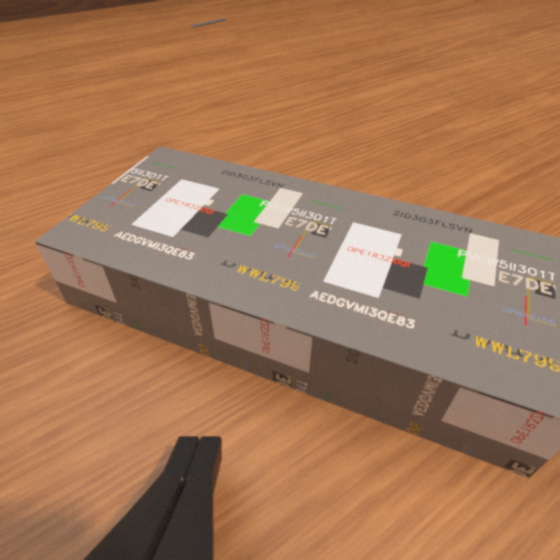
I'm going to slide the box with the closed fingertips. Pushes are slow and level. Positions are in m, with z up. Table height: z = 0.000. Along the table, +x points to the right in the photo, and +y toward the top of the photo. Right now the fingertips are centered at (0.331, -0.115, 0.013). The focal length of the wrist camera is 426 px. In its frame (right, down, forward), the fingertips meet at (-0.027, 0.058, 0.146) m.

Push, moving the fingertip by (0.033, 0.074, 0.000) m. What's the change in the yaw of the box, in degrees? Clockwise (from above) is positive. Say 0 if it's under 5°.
0

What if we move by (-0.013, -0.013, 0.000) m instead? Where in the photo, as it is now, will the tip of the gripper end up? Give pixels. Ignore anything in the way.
(155, 486)
